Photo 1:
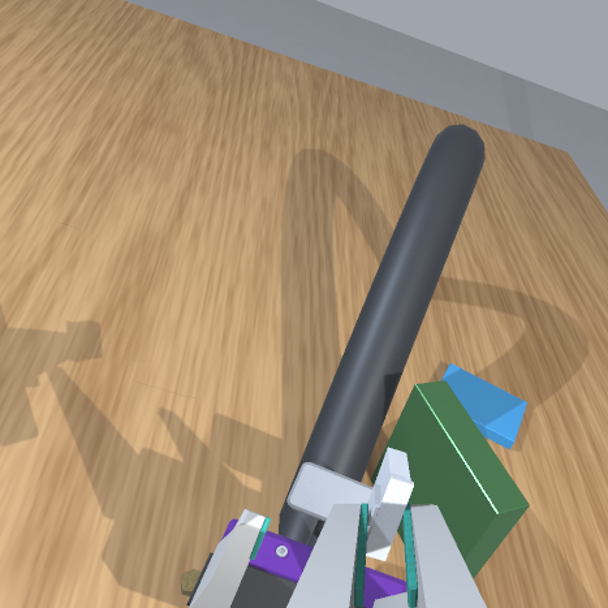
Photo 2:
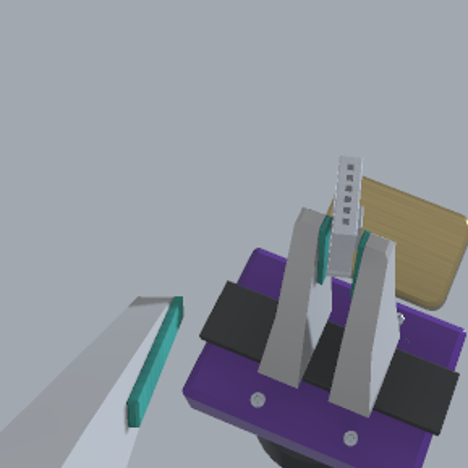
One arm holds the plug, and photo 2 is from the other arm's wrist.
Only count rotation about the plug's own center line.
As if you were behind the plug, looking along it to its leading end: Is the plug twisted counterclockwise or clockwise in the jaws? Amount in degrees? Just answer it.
18° clockwise
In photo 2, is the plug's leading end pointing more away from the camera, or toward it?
toward
